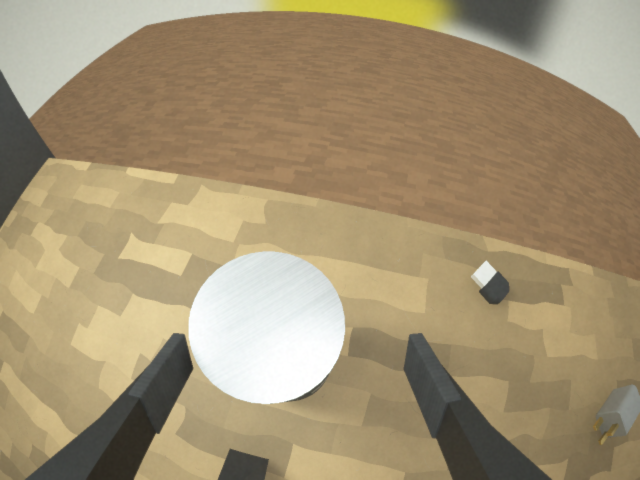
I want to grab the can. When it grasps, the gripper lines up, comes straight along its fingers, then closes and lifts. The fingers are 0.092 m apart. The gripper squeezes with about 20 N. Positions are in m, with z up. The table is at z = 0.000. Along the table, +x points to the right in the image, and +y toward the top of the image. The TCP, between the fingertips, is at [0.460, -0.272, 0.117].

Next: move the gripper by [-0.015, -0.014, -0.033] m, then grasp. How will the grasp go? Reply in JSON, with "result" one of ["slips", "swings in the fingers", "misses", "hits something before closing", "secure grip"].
{"result": "slips"}

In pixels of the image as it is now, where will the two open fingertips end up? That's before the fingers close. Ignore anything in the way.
[185, 384] and [360, 391]

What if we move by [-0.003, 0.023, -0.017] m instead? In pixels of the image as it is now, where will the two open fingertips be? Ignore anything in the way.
[203, 313] and [386, 313]
